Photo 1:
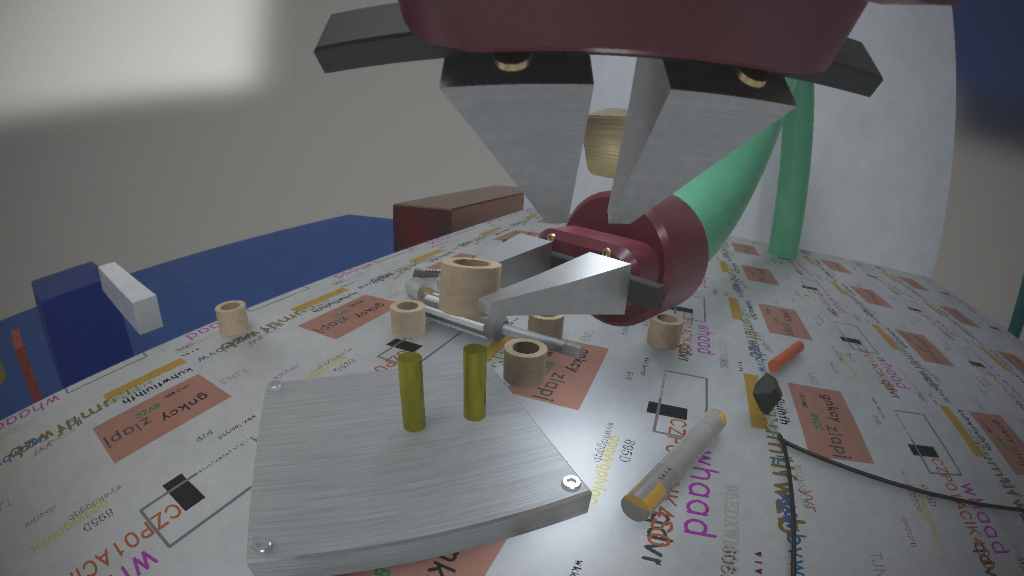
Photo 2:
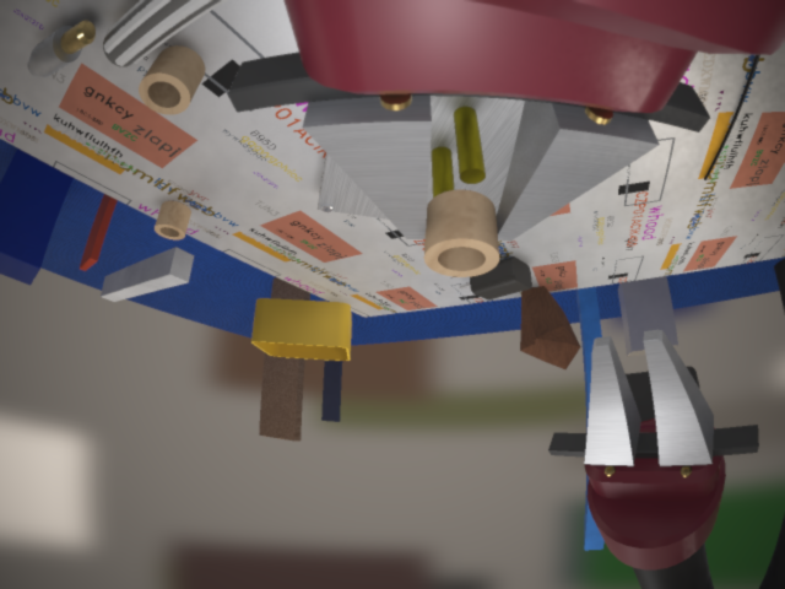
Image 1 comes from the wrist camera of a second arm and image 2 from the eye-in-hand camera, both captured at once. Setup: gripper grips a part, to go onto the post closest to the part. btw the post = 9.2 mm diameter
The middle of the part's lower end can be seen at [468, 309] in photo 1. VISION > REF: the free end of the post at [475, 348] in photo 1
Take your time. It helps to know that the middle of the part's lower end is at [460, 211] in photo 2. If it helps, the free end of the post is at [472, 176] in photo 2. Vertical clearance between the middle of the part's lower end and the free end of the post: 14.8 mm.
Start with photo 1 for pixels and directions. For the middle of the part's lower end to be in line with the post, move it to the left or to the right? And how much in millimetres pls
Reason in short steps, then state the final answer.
Leading end at [468, 309], post at [475, 348]
Gap along the axis ≈ 14.8 mm
Pushed straight on, it lands at [467, 343]
Its miss has a component of 7.4 px to the left
Scale that way ≈ 2.56 px/mm
Offset = 7.4 / 2.56 = 2.9 mm
Final answer: 2.9 mm right
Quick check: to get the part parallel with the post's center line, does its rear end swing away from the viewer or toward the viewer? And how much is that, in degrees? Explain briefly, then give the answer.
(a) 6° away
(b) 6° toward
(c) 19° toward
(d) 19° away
If it were straight, the part would be seen about 68° from end-on
It's seen about 74° from end-on
Its rear end leans 74 - 68 = 6° away from the viewer, so its leading end points toward the viewer
Final answer: b
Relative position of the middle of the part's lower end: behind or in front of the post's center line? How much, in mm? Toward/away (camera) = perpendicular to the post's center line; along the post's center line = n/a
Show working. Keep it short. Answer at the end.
Photo 1: leading end at [468, 309], post at [475, 348]
Photo 2: leading end at [460, 211], post at [472, 176]
Let g be the gap along the axis, d the offset away from photo 1's camera, and s the offset to the right in photo 1
s ≈ -2.9 mm
In photo 1 it looks 15.1 mm out along the axis: 0.89 g + 0.46 d = 15.1
In photo 2 it looks 11.1 mm out along the axis: 0.8 g - 0.44 d - 0.4 s = 11.1
Solving: g = 14.8 mm, d = 4.3 mm
Final answer: 4.3 mm behind
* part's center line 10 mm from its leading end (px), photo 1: [469, 283]
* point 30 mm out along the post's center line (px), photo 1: [476, 274]
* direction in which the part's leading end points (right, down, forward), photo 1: [-0.09, 0.97, 0.22]
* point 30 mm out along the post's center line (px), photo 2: [479, 254]
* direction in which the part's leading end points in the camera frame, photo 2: [0.07, -0.91, 0.41]
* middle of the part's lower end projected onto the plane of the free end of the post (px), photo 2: [457, 175]
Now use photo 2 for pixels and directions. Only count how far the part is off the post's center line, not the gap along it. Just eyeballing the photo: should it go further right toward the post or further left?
It should go further right.
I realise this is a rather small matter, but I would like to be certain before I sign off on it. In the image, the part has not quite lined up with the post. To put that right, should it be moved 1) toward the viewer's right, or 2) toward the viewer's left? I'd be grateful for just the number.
1
